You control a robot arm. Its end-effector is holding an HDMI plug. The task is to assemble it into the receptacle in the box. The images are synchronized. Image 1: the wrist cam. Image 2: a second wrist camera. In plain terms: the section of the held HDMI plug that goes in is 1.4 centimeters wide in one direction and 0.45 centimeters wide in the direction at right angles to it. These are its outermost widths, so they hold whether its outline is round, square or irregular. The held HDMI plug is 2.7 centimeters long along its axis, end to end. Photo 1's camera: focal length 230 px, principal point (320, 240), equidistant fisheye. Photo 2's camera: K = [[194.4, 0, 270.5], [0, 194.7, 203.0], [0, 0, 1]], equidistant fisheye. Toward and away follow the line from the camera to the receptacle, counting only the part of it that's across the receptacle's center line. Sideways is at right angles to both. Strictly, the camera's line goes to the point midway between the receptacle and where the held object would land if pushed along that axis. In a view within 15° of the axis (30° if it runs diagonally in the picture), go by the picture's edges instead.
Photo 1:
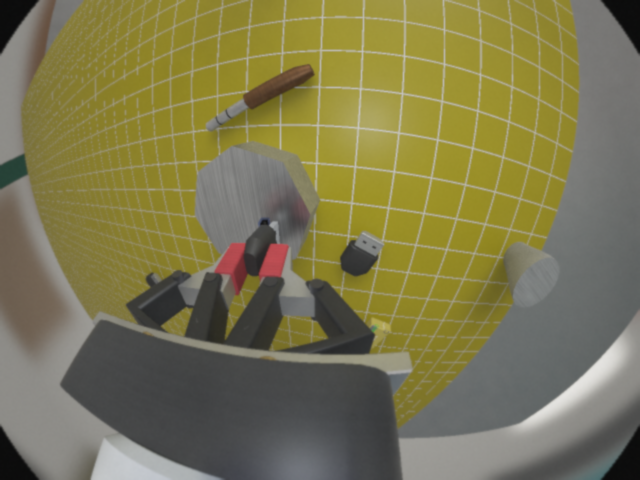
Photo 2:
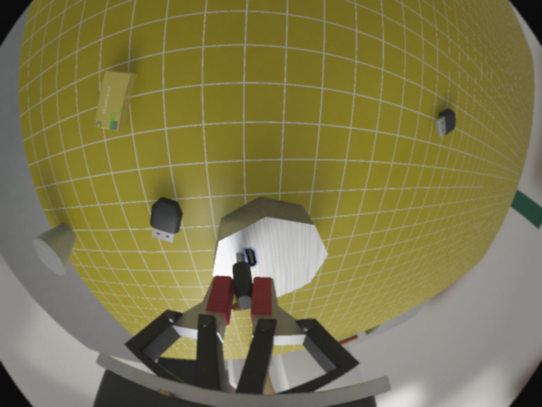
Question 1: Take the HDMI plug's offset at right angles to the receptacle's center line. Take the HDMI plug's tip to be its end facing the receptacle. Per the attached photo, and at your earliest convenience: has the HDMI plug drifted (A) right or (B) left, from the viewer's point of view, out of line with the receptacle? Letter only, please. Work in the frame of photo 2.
B
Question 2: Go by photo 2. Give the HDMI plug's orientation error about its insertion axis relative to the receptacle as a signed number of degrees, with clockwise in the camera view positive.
4.8°
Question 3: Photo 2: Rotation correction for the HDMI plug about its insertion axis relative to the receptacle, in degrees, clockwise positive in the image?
-4.8
